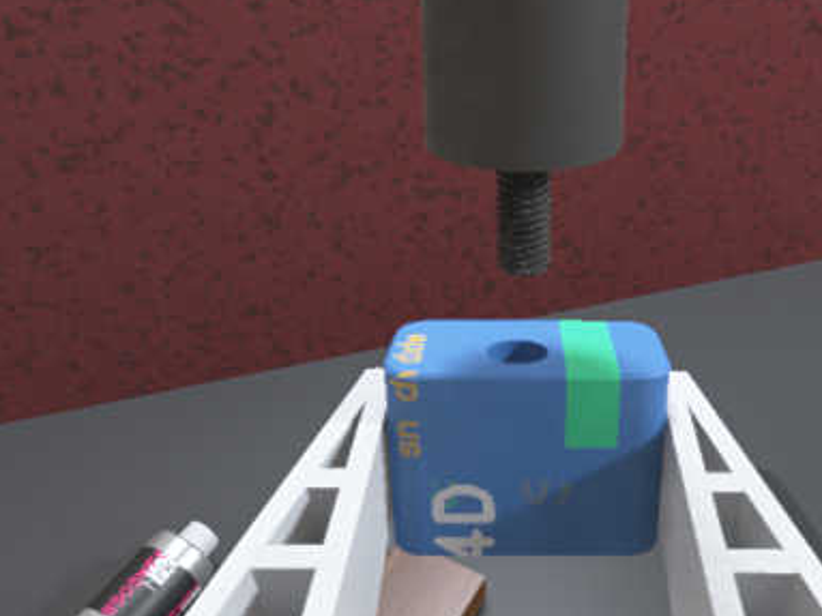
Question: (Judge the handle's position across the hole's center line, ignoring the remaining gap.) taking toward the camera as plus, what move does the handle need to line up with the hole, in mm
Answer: +2 mm
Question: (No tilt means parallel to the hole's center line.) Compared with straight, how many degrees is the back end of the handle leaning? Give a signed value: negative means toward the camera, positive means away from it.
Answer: -8.4°
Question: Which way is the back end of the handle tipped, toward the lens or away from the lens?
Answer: Toward the lens
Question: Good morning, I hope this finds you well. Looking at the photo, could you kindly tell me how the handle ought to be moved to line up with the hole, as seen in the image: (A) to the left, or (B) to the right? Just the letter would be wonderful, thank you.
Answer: A
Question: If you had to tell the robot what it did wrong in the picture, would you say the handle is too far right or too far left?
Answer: I'd say it's too far right.
